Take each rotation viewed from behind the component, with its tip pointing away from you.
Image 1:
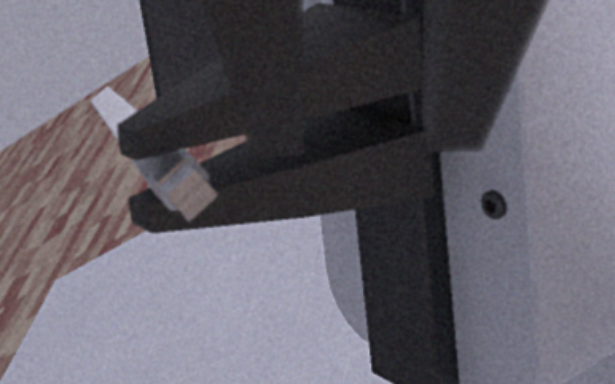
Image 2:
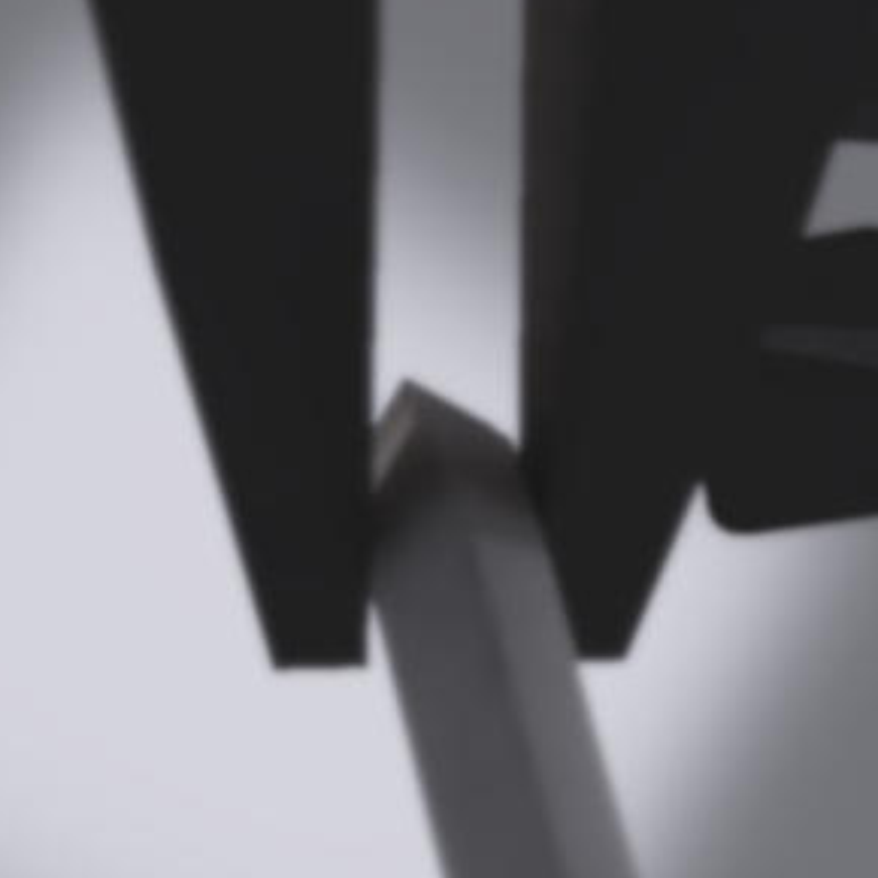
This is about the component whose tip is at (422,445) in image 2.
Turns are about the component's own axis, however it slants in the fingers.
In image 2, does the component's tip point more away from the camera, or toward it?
Away
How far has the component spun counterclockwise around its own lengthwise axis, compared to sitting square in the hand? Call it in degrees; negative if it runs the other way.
-31.0
